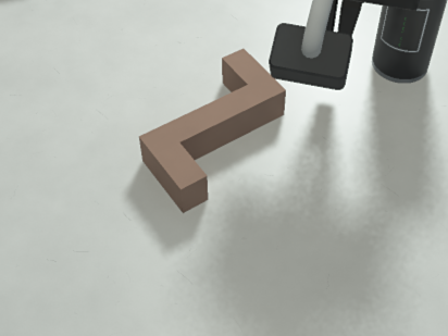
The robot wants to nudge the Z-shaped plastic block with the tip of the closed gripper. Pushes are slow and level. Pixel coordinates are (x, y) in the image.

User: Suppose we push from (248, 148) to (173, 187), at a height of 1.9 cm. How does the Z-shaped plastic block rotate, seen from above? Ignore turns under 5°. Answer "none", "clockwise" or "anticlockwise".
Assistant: clockwise

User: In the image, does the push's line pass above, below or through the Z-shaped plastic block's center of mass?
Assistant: Below it

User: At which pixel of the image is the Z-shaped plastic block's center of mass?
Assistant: (215, 125)

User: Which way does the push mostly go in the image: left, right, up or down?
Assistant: left
